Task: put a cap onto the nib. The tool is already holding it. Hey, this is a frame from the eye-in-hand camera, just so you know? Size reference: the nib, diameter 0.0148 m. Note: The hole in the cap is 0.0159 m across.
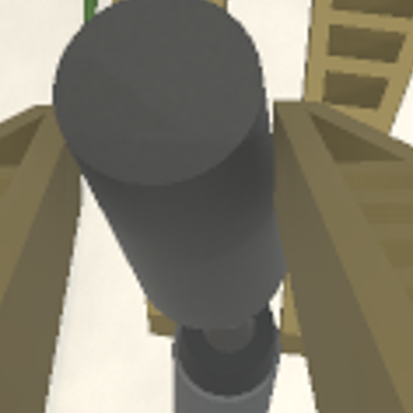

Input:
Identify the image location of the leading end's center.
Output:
(211,252)

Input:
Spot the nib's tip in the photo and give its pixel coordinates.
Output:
(229,312)

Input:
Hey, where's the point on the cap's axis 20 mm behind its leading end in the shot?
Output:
(192,193)

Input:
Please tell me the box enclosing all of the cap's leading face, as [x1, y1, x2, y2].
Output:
[134, 178, 288, 330]

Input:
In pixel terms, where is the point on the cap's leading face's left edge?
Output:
(134,248)

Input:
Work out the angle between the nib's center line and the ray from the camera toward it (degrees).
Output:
17.9

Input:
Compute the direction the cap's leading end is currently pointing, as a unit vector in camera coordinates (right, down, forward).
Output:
[0.12, 0.52, 0.85]

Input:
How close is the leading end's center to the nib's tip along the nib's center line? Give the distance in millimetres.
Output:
24 mm

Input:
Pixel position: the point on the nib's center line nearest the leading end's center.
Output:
(235,251)

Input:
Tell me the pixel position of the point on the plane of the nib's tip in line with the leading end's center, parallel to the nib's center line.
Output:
(208,313)

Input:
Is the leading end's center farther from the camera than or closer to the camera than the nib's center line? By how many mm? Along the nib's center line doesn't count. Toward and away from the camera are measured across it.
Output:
0 mm

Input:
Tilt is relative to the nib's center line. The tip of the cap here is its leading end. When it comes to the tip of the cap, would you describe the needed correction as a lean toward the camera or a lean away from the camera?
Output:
Toward

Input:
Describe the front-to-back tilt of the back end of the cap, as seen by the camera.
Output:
Leaning toward the camera

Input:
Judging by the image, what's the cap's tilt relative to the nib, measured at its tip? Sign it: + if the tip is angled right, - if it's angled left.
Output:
6.6°
